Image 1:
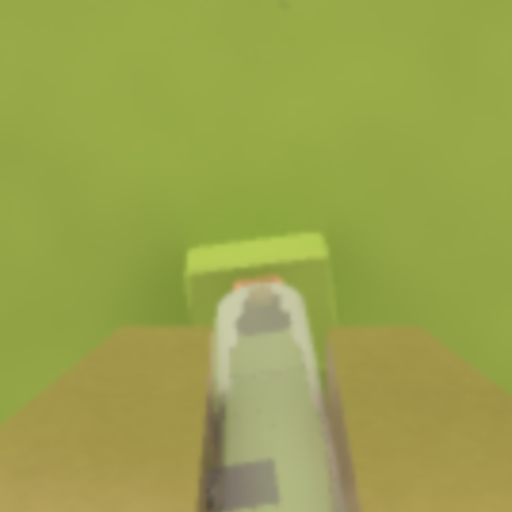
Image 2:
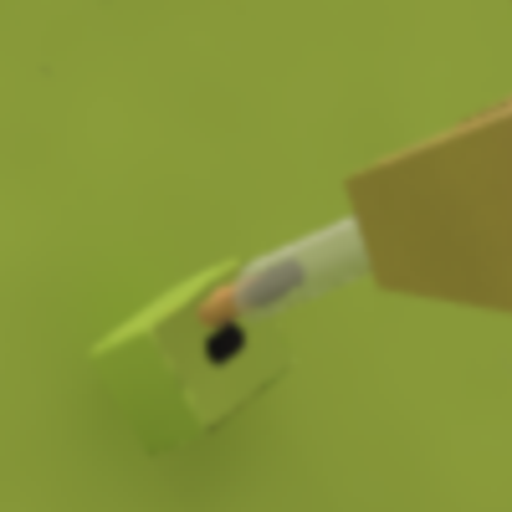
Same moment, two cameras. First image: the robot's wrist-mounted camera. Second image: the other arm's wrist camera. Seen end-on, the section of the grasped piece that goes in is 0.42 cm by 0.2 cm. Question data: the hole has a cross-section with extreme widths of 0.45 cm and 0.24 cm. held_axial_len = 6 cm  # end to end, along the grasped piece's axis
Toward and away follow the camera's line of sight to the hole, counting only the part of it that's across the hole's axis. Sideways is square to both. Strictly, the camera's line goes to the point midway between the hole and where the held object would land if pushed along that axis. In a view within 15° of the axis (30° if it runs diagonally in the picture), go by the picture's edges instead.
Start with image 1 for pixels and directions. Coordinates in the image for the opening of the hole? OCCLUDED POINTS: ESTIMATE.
(263, 318)
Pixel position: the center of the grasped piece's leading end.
(258, 289)
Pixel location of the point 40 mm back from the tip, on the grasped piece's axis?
(277, 490)
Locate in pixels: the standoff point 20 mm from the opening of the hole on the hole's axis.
(268, 398)
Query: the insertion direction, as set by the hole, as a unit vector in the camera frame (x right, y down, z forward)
[-0.01, -0.14, 0.99]
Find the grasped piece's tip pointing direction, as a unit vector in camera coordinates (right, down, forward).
[-0.02, -0.15, 0.99]
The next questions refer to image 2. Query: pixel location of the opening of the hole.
(225, 343)
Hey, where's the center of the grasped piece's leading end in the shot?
(215, 309)
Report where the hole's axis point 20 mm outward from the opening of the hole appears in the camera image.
(387, 270)
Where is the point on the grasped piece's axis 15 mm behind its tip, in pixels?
(338, 255)
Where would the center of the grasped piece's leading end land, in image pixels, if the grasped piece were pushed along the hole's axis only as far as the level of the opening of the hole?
(206, 313)
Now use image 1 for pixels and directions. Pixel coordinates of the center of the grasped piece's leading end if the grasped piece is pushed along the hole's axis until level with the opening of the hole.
(258, 286)
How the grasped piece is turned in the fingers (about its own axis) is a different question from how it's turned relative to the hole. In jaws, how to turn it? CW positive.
+9°
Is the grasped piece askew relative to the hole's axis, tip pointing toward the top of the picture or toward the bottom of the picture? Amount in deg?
Up, 1°
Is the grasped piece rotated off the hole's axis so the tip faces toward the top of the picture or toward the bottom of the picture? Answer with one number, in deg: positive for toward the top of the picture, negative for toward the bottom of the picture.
1
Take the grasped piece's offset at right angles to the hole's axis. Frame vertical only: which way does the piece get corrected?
Toward the bottom
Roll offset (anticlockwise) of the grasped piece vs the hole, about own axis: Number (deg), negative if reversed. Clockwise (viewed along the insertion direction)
2
